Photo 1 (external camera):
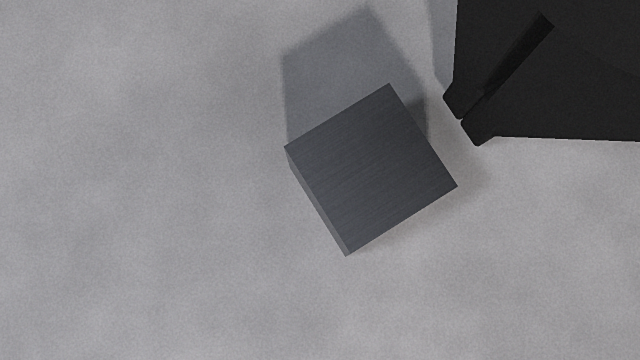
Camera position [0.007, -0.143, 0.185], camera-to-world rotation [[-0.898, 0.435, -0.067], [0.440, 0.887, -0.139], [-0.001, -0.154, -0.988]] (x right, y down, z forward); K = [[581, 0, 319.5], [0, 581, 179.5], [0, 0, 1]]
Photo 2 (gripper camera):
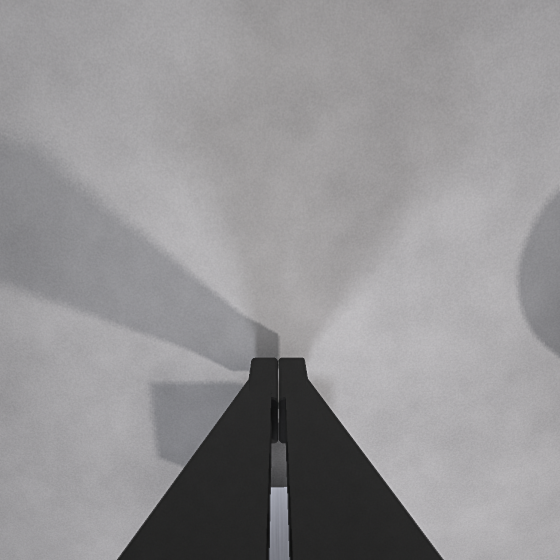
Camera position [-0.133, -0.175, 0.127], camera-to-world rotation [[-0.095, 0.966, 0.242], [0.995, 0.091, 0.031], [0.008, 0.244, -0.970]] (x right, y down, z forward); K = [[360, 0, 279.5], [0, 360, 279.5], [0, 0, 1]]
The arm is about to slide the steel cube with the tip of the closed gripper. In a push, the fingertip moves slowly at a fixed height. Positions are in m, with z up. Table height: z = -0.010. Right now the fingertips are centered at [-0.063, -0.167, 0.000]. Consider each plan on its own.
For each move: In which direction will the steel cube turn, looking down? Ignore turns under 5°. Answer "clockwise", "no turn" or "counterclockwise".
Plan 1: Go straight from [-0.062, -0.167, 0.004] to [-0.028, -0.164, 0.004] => no turn
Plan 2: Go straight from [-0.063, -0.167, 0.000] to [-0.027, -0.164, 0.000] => no turn
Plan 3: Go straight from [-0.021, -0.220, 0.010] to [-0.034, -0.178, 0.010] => clockwise
